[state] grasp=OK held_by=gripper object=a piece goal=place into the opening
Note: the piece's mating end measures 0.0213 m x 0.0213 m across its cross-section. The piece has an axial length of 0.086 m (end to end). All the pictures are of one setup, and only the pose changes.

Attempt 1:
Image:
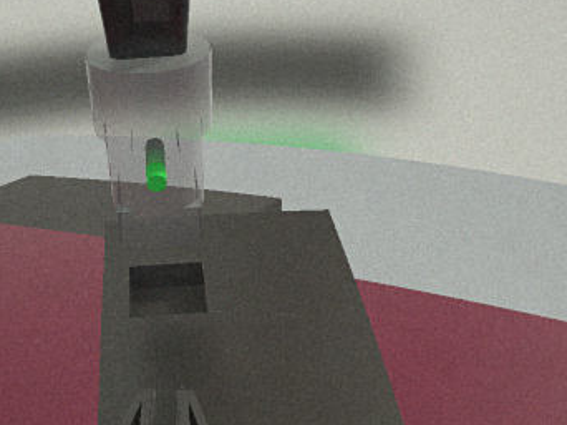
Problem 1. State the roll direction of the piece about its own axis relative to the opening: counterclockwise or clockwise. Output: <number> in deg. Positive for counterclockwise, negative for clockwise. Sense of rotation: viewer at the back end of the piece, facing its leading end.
0
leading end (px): [160, 224]
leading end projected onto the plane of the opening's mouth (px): [165, 288]

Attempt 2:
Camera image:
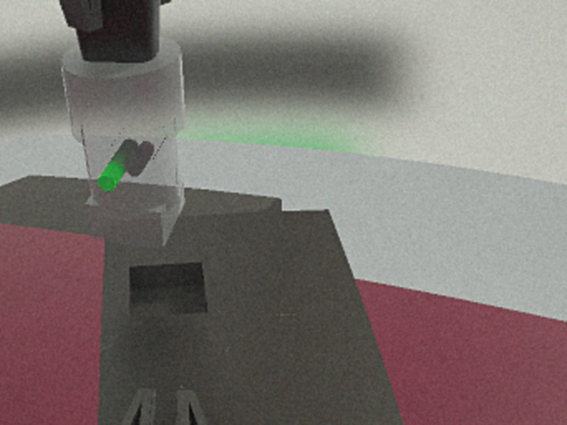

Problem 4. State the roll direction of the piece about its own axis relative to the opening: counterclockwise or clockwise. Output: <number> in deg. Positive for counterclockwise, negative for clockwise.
-19

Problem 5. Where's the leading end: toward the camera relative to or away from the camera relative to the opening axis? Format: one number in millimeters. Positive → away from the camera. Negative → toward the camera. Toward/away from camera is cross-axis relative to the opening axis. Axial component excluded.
5.5
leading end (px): [139, 222]
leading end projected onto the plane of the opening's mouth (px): [144, 278]

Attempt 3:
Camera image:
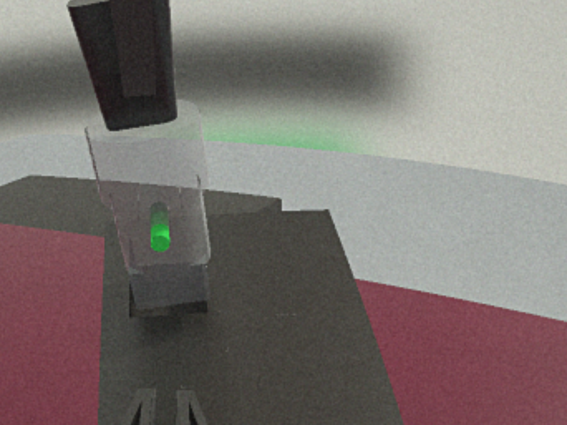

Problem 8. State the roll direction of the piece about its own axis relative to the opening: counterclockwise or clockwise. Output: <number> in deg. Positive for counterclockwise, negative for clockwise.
0

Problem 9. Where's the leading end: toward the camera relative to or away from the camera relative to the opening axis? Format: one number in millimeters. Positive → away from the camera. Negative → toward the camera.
-3.3
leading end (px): [172, 284]
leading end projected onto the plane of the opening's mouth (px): [173, 295]

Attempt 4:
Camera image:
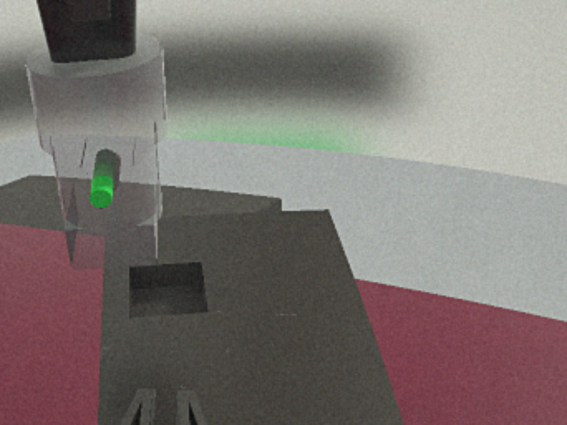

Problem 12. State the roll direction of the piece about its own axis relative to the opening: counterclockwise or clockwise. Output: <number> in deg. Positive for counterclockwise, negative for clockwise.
-2

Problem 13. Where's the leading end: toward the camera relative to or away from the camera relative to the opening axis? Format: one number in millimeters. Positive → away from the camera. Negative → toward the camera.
-13.4
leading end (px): [116, 243]
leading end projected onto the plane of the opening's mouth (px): [127, 323]

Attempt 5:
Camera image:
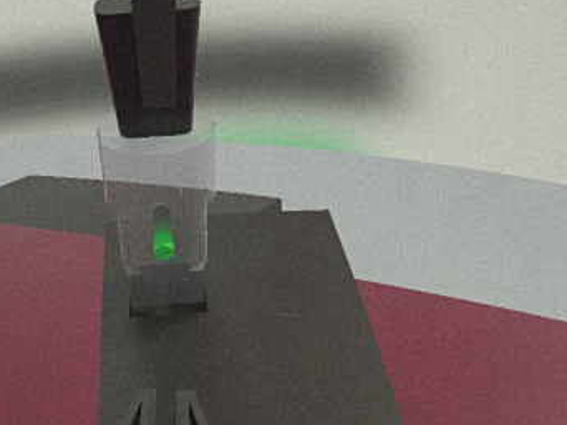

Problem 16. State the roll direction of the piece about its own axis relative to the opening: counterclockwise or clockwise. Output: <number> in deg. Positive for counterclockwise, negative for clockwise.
0

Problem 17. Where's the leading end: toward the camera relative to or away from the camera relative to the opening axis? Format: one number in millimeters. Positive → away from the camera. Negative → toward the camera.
0.0
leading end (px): [166, 281]
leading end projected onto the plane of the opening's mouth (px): [166, 288]

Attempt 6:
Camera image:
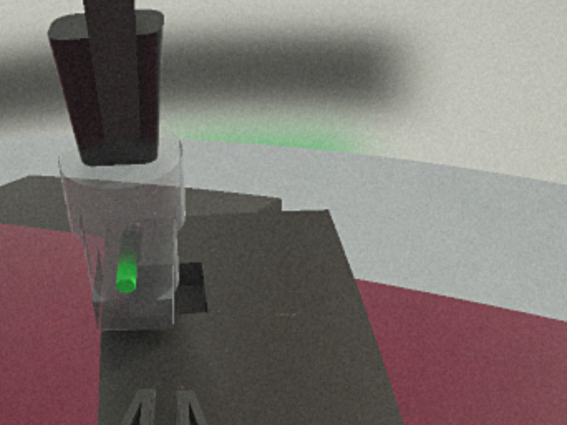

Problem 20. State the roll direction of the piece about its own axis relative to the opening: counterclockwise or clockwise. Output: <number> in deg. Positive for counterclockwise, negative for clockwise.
-3

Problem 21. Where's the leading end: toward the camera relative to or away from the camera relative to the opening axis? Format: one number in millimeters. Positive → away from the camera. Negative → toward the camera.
-9.1
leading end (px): [137, 303]
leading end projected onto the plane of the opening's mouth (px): [138, 311]
